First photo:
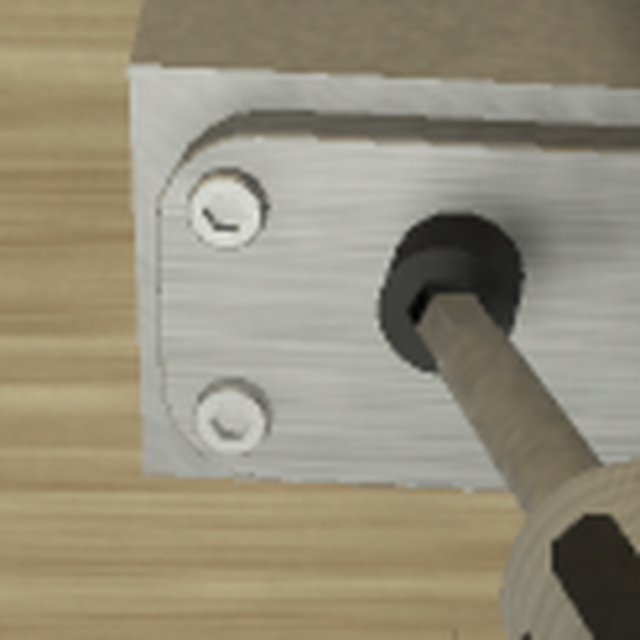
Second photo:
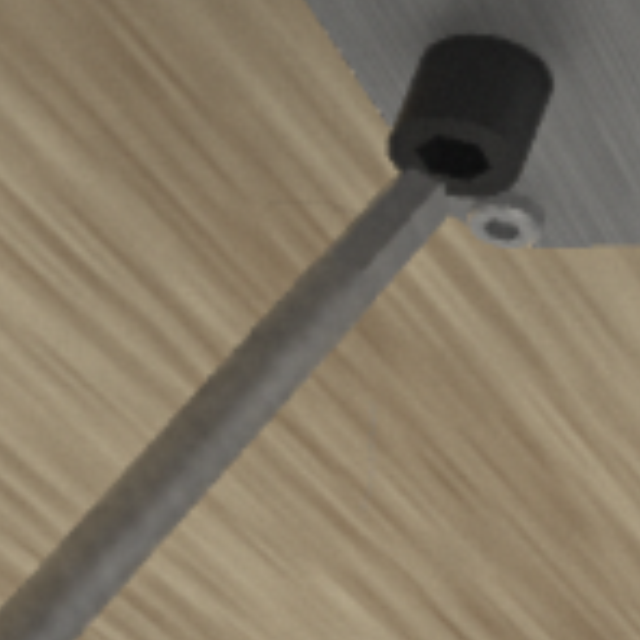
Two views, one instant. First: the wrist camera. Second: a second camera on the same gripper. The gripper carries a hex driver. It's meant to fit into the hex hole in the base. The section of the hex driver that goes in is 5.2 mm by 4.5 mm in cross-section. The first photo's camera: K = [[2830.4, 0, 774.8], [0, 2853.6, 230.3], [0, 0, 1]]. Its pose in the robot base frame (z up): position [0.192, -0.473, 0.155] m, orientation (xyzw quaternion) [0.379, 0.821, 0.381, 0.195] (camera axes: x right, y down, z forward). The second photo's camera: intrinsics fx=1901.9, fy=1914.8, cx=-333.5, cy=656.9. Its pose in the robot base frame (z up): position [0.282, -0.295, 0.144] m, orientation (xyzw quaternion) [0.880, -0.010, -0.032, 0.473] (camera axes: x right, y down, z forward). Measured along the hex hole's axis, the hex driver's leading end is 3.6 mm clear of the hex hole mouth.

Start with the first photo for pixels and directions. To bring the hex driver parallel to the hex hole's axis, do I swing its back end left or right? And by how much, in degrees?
12 deg left
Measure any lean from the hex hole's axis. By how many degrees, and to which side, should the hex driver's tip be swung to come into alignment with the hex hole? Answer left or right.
12 degrees, right
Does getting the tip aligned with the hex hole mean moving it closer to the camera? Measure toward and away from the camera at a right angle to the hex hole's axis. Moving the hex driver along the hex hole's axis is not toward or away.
No
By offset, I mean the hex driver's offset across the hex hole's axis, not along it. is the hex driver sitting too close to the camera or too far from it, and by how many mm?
too close to the camera, 0.9 mm
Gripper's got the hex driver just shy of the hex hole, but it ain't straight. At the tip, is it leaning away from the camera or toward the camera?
Away
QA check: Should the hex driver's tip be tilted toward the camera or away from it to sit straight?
The tip should be tilted 14° toward the camera.
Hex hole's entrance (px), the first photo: (446, 312)
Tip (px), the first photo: (453, 324)
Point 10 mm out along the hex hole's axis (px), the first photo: (428, 371)
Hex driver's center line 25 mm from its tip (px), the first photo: (517, 420)
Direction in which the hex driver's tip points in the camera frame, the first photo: [-0.26, -0.20, 0.94]
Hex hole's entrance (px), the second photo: (453, 158)
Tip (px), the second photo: (423, 193)
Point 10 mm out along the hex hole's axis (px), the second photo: (407, 274)
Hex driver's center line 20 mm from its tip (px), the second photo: (258, 377)
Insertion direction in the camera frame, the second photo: [0.41, -0.89, 0.20]
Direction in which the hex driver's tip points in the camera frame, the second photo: [0.67, -0.70, 0.23]
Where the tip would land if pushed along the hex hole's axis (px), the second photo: (439, 151)
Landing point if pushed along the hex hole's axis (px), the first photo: (459, 304)
